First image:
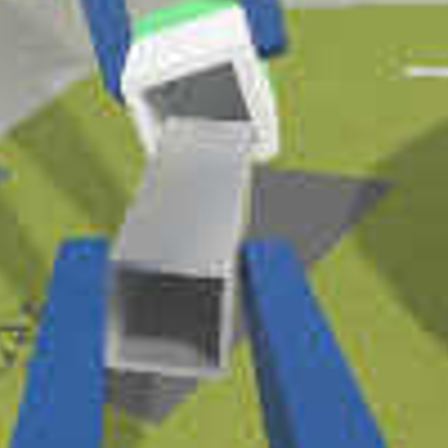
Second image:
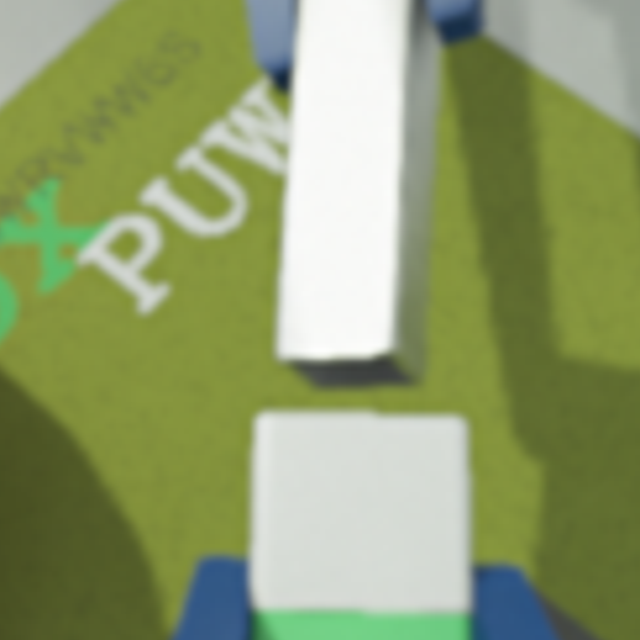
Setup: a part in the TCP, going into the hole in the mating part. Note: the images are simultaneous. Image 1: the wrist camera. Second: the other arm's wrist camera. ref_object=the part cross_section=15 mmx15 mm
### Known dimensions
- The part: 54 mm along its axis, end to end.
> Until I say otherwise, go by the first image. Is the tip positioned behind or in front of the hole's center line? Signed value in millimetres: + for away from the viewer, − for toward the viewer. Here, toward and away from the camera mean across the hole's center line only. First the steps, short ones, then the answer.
The first image: tip at x=207, y=162, hole at x=200, y=117
The second image: tip at x=352, y=372, hole at x=355, y=449
Let g be the gap along the axis, d the offset away from the first image's camera, and s the offset to the right in the first image
s ≈ 1.6 mm
In the first image it looks 7.3 mm out along the axis: 0.37 g + 0.93 d - 0.01 s = 7.3
In the second image it looks 9.3 mm out along the axis: 0.95 g - 0.31 d - 0.1 s = 9.3
Solving: g = 11.1 mm, d = 3.5 mm
Answer: 3.5
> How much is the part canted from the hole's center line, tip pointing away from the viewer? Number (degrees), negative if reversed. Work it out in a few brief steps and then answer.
If it were straight, the part would be seen about 24° from end-on
It's seen about 21° from end-on
Its back end leans 24 - 21 = 3° toward the viewer, so its tip points away from the viewer
Answer: 3
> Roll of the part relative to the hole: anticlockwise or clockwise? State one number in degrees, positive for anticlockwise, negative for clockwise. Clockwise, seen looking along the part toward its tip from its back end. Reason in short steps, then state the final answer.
Across its tip, its midline runs from x=162, y=159 to x=252, y=165
Matched to the hole, that would run from x=165, y=174 to x=250, y=150
So it's rolled about 21° clockwise
Answer: -21
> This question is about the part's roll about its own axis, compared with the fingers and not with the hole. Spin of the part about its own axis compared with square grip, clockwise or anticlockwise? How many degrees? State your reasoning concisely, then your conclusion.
Across its tip, its midline runs from x=162, y=159 to x=252, y=165
Square in the fingers, that would run from x=162, y=159 to x=252, y=165
So it's rolled about 0°
Answer: 0°
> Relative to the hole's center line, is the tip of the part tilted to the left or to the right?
right
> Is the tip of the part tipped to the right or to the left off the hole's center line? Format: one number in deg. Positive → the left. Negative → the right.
-4
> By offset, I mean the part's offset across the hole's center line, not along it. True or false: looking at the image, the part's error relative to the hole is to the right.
True
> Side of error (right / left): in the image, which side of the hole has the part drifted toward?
Right
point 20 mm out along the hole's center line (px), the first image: x=197, y=165
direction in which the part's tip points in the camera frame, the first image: [0.19, -0.40, 0.90]
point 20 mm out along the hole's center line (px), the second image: x=356, y=291
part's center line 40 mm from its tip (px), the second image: x=368, y=72
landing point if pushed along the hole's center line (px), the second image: x=352, y=459
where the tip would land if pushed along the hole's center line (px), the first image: x=208, y=136
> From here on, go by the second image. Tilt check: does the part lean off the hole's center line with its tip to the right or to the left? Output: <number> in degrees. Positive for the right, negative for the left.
-3
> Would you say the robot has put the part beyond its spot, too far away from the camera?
Yes
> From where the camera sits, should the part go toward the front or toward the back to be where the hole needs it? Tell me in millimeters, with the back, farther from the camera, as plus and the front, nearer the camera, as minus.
-3.8 mm
